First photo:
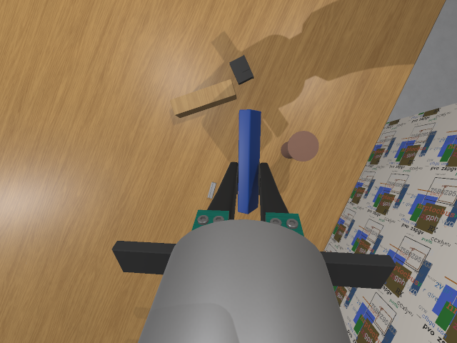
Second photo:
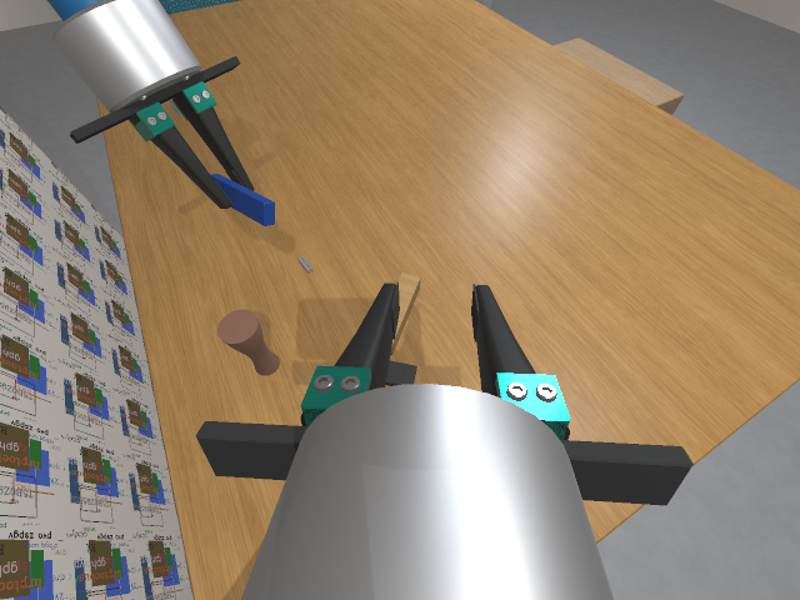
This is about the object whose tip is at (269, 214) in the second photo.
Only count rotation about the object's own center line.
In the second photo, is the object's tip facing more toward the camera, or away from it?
Toward

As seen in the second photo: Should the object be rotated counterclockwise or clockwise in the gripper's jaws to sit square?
Counterclockwise
